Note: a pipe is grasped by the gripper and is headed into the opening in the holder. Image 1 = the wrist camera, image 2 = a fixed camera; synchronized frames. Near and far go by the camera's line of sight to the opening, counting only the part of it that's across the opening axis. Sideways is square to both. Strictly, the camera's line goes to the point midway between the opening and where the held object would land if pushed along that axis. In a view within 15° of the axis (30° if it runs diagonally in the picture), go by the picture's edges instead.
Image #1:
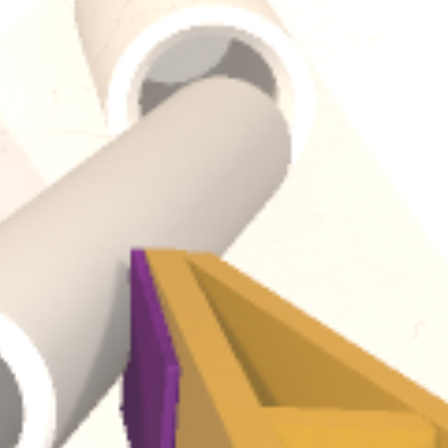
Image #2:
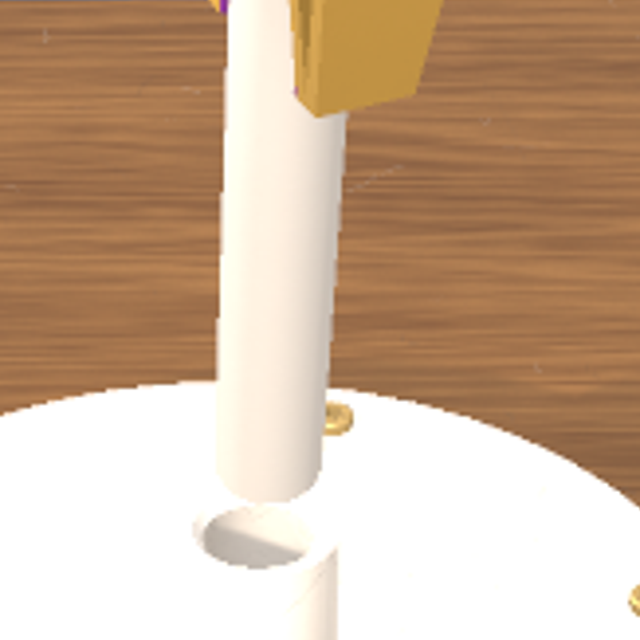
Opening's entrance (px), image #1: (210, 106)
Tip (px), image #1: (221, 146)
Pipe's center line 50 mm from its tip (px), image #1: (83, 276)
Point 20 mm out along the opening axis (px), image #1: (246, 182)
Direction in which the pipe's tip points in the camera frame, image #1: [0.30, -0.09, 0.95]
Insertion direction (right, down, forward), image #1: [0.01, -0.23, 0.97]
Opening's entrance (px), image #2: (258, 528)
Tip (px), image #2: (268, 461)
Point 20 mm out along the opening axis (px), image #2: (261, 360)
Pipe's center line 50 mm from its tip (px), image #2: (285, 120)
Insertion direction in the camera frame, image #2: [0.04, 0.73, 0.69]
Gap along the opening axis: 8.0 mm
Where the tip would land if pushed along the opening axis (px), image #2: (267, 527)
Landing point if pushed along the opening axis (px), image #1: (208, 117)
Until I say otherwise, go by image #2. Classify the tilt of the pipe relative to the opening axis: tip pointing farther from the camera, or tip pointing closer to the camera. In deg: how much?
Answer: Farther, 18°
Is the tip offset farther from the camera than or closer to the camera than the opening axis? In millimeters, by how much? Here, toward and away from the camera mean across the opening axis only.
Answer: Farther, 0.3 mm
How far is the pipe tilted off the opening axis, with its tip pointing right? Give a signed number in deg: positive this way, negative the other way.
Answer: -1
